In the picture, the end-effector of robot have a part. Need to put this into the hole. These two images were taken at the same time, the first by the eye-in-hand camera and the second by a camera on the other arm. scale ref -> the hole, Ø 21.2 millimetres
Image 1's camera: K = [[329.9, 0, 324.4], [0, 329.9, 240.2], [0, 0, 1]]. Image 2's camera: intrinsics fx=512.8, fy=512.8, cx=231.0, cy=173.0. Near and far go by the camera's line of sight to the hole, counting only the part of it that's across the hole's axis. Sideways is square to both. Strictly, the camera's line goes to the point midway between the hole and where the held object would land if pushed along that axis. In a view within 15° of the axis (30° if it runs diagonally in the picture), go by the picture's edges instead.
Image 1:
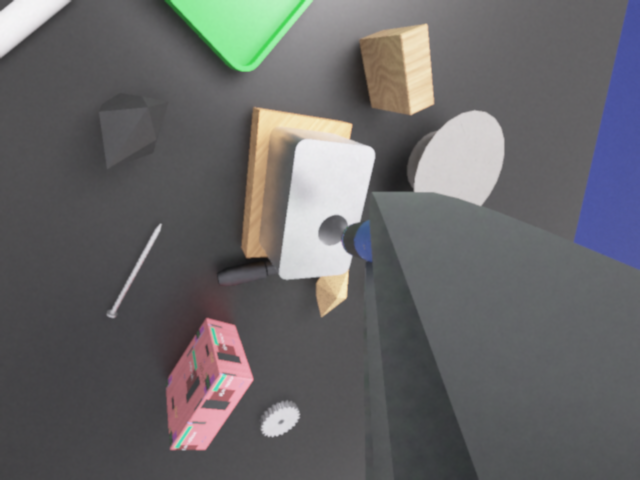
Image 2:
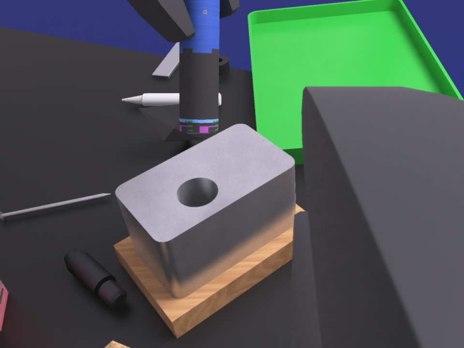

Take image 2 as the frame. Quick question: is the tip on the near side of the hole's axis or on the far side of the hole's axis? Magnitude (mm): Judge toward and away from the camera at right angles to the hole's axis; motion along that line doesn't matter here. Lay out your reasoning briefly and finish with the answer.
Image 2: tip at (198, 131), hole at (197, 191)
Image 1: tip at (357, 239), hole at (333, 230)
Let g be the gap along the axis, d the offset away from image 2's camera, and s the offset to the right in image 2
s ≈ 6.2 mm
In image 2 it looks 27.7 mm out along the axis: 0.73 g + 0.68 d - 0.01 s = 27.7
In image 1 it looks 13.0 mm out along the axis: 0.6 g - 0.79 d - 0.13 s = 13.0
Solving: g = 31.8 mm, d = 6.7 mm
Final answer: Far side, 6.7 mm

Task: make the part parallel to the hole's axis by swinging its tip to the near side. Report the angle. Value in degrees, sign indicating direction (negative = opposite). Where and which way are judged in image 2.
-31

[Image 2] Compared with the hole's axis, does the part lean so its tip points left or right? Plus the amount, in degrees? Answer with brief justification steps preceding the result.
Tip at (198, 131)
50 mm back along its center line: (199, 22)
If it were straight, that would be at (181, 34)
The difference has a component of 21.6 px right
At about 2.32 px/mm, that's 21.6 / 2.32 = 9.3 mm
Its tail end leans asin(9.3 / 50) = 11° that way, so its tip points left
Final answer: Left, 11°
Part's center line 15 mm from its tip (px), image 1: (364, 240)
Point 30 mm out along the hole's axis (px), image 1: (358, 252)
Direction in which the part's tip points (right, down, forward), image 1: [-0.11, -0.01, 0.99]
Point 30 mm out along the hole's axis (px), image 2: (188, 145)
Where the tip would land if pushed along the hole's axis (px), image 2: (207, 180)
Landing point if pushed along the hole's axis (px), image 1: (331, 217)
